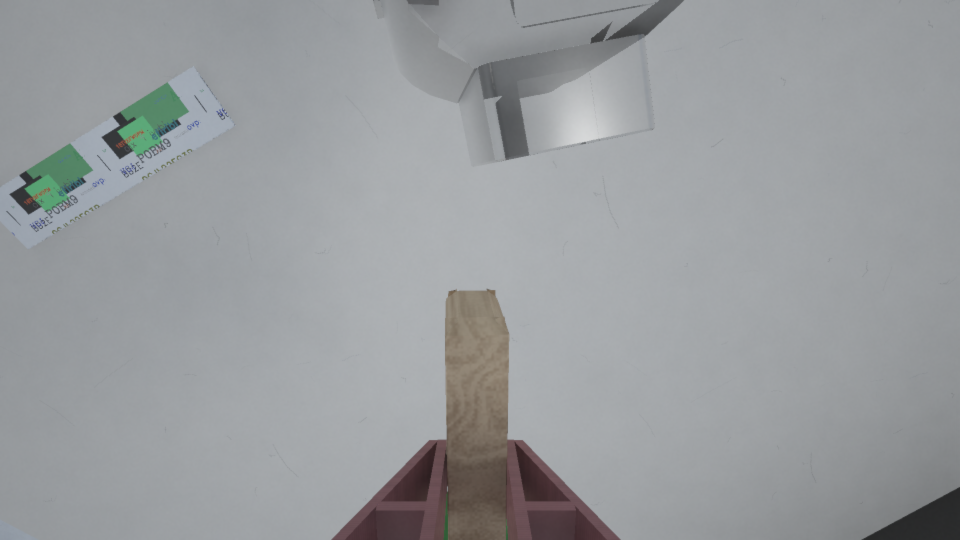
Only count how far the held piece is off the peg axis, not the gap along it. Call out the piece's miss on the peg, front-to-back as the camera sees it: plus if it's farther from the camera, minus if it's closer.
+4 mm
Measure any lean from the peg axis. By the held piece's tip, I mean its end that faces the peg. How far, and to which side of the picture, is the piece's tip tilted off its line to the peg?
11.4° to the right
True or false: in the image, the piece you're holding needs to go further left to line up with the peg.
True
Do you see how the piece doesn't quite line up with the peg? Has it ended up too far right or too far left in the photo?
It's ended up too far right.
